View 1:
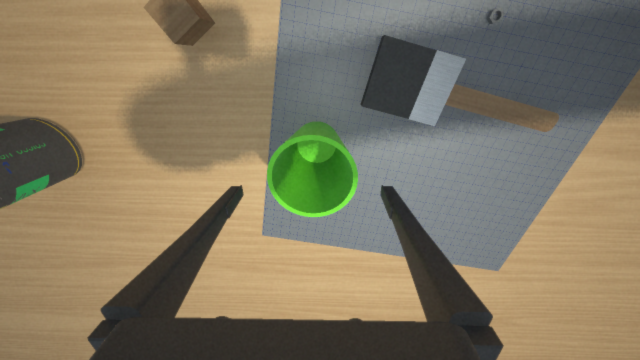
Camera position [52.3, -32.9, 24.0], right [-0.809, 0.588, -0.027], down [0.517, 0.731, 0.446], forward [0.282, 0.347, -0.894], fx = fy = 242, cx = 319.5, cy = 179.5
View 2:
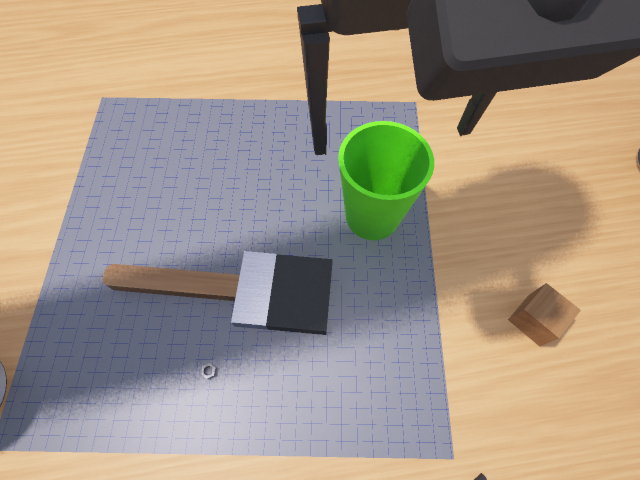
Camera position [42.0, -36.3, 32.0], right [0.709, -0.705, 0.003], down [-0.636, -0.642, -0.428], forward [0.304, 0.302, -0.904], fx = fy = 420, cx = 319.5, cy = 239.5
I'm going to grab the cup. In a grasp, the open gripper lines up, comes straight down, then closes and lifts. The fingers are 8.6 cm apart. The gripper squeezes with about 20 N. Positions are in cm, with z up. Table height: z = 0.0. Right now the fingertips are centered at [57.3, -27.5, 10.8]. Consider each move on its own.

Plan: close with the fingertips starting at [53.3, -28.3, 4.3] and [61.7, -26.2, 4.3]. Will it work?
Yes

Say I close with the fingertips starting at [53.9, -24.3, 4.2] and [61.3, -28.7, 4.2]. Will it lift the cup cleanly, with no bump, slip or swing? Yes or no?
Yes

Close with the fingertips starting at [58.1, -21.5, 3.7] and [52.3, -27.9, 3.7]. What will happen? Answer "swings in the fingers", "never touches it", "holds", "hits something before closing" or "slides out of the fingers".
slides out of the fingers
